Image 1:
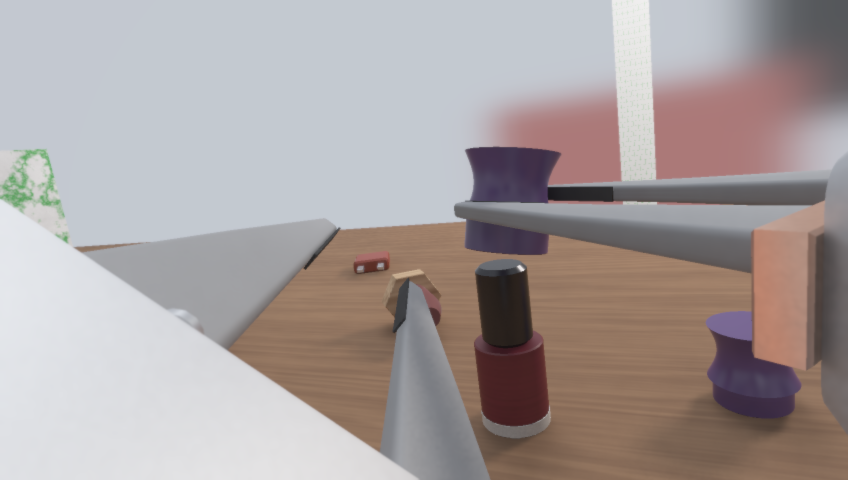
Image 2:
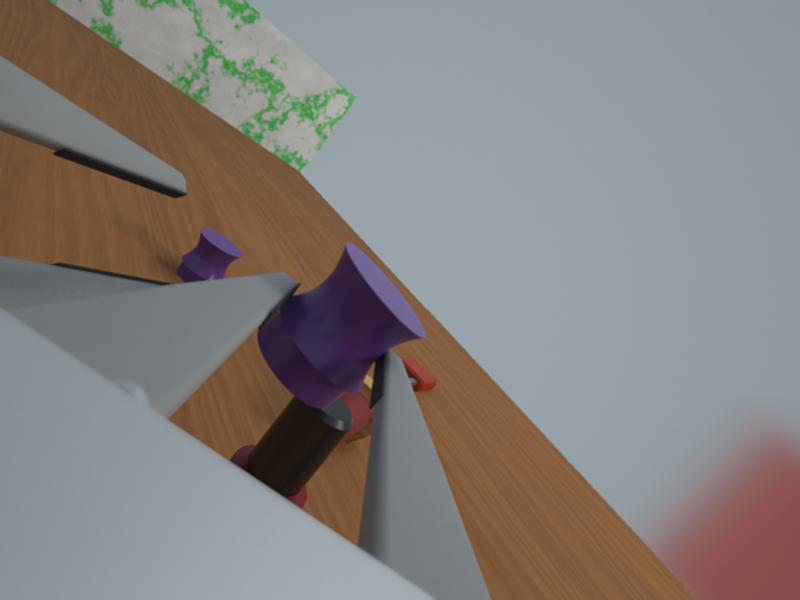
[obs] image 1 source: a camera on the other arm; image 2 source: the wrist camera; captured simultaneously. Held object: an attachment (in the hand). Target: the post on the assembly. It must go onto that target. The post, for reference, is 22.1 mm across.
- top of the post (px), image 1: (500, 264)
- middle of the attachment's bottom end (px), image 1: (505, 250)
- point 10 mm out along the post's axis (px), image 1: (497, 241)
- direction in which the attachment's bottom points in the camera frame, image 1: [-0.06, 1.00, 0.08]
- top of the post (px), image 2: (330, 402)
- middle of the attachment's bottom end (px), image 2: (294, 366)
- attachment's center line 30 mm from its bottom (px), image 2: (374, 300)
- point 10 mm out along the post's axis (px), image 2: (347, 380)
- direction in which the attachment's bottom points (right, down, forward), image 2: [-0.76, 0.63, 0.15]
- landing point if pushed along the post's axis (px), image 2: (268, 400)
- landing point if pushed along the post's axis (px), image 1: (508, 284)
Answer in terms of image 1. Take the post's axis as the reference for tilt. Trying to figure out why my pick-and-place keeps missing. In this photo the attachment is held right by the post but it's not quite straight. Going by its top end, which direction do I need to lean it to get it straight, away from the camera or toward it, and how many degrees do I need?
Toward the camera, 7°
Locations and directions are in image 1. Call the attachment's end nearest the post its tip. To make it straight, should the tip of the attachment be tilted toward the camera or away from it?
The tip should be tilted 7° away from the camera.
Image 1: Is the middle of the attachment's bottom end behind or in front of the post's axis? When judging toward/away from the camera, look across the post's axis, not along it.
in front
